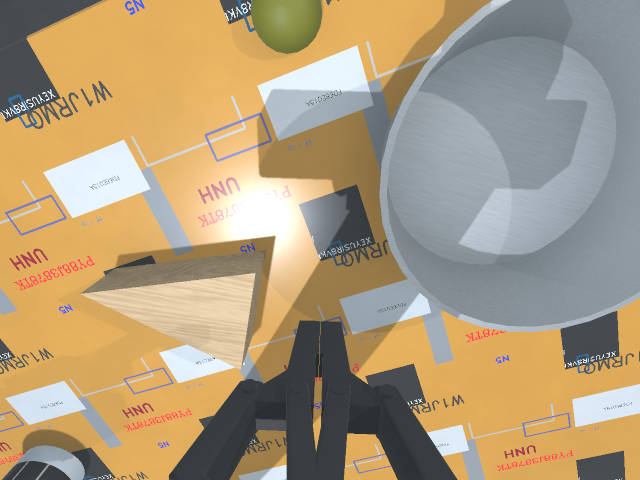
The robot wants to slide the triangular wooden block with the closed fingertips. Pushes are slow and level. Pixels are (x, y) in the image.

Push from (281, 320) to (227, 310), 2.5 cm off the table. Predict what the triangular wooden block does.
It slides along with almost no turn.
